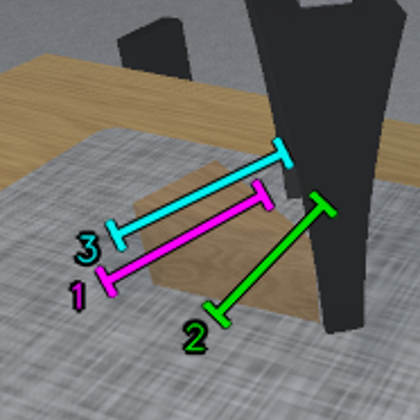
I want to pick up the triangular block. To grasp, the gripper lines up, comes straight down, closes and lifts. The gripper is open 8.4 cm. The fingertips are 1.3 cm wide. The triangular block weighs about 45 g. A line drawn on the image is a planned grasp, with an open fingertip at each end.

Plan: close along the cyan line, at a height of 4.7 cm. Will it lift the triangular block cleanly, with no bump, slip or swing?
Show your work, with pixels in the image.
Open fingertips: [116, 235] and [283, 152]
Way in: clear.
Between the pads: nothing. They close 0.5 cm short of it.
Answer: No
